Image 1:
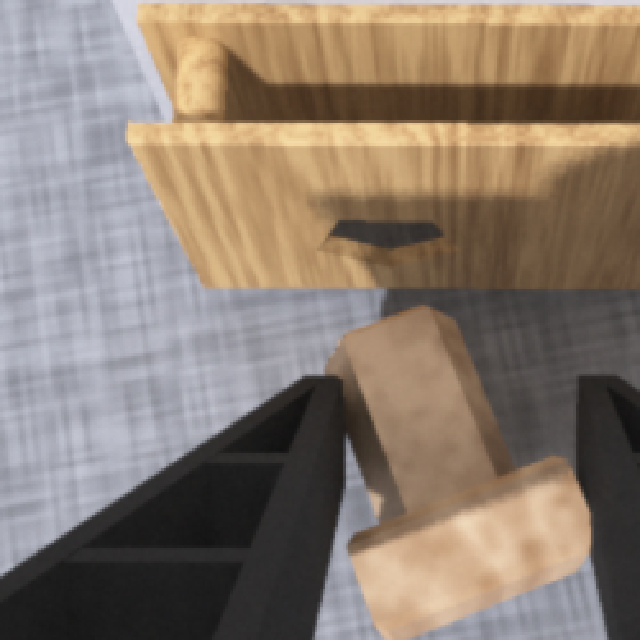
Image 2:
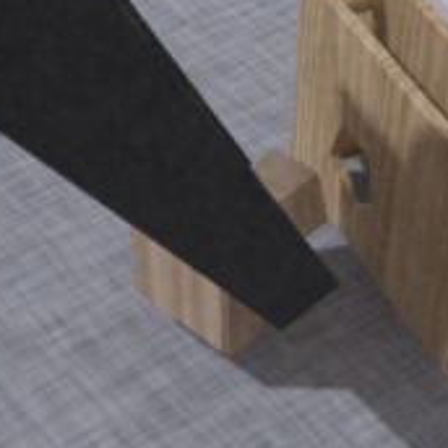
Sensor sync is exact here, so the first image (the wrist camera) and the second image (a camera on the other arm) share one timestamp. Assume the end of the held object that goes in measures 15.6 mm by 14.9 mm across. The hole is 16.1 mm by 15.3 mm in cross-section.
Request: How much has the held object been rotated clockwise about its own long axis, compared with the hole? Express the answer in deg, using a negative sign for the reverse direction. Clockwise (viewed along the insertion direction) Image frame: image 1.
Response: -1
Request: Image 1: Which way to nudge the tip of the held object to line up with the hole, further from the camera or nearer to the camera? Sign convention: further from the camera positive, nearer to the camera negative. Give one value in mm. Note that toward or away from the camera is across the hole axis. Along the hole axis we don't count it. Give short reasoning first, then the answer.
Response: Image 1: tip at (386, 333), hole at (387, 242)
Image 2: tip at (298, 187), hole at (351, 170)
Let g be the gap along the axis, d the offset away from image 1's camera, and s the offset to the right in image 1
s ≈ 0.1 mm
In image 1 it looks 9.9 mm out along the axis: 0.94 g + 0.34 d = 9.9
In image 2 it looks 0.1 mm across the axis (down is positive): 0.67 d + 0.75 s = 0.1
Solving: g = 10.5 mm, d = 0.0 mm
Answer: 0.0
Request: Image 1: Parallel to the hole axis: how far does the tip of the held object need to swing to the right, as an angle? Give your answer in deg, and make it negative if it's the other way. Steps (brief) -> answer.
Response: Tip at (386, 333)
30 mm back along its center line: (488, 598)
If it were straight, that would be at (381, 618)
The difference has a component of 106.9 px to the right
At about 9.8 px/mm, that's 106.9 / 9.8 = 10.9 mm
Its rear end leans asin(10.9 / 30) = 21° that way, so its tip points to the left
Answer: +21
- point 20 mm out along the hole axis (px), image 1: (384, 419)
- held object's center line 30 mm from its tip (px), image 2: (176, 277)
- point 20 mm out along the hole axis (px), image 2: (249, 202)
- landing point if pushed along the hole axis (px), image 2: (351, 170)
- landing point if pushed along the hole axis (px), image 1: (388, 242)
